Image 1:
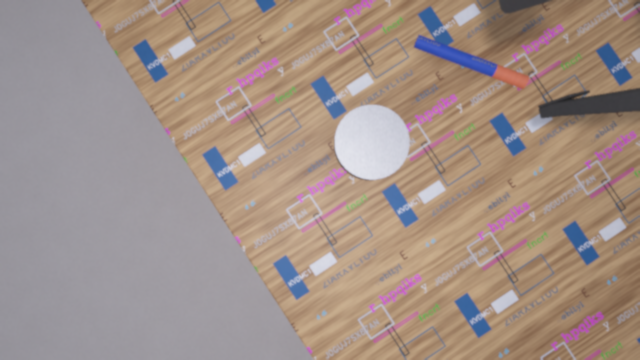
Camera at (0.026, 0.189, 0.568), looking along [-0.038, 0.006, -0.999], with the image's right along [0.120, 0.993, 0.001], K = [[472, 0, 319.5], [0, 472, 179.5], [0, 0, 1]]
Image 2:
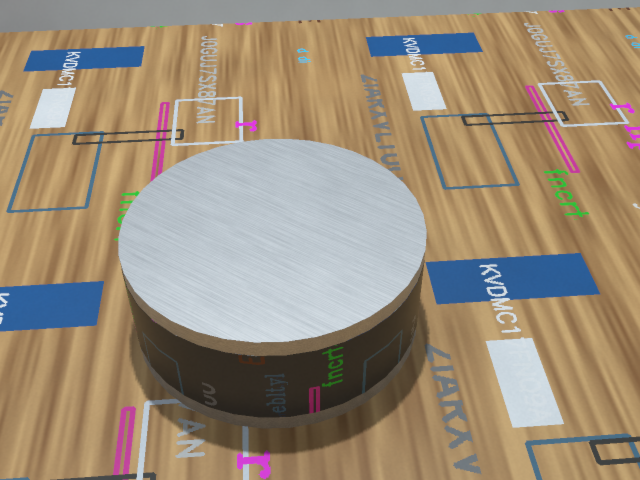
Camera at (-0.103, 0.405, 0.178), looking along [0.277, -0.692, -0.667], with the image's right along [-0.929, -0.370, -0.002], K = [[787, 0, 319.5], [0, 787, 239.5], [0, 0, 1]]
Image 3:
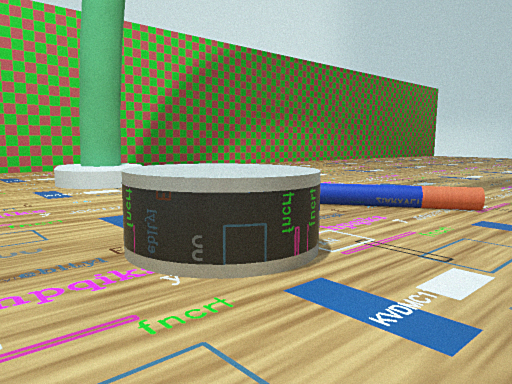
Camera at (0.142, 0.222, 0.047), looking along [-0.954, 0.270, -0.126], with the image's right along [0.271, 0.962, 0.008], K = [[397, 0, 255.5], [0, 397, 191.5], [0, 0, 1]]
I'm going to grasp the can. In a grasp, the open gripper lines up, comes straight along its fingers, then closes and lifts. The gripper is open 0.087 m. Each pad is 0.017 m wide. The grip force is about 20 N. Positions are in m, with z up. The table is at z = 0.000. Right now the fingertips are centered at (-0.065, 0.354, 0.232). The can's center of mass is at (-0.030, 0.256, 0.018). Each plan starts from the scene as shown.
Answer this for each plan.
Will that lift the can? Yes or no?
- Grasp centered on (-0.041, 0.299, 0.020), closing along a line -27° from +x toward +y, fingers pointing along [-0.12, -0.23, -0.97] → No
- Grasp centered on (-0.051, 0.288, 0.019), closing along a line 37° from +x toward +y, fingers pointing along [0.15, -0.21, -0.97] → No
